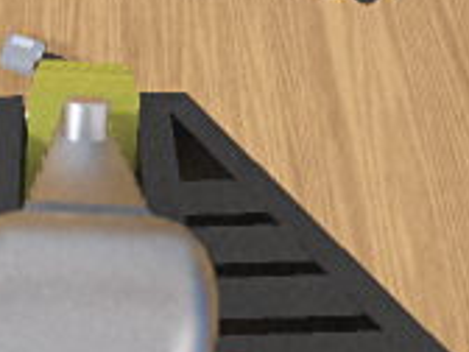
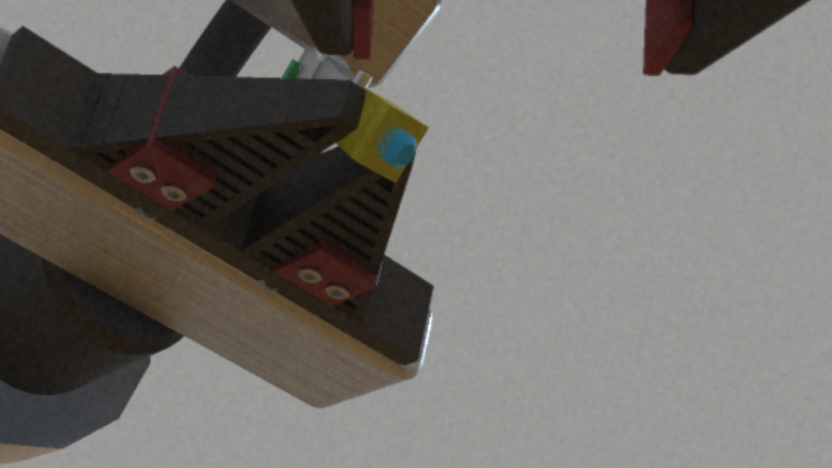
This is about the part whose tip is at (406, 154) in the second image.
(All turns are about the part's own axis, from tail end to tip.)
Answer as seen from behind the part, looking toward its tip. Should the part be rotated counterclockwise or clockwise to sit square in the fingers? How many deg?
4° counterclockwise
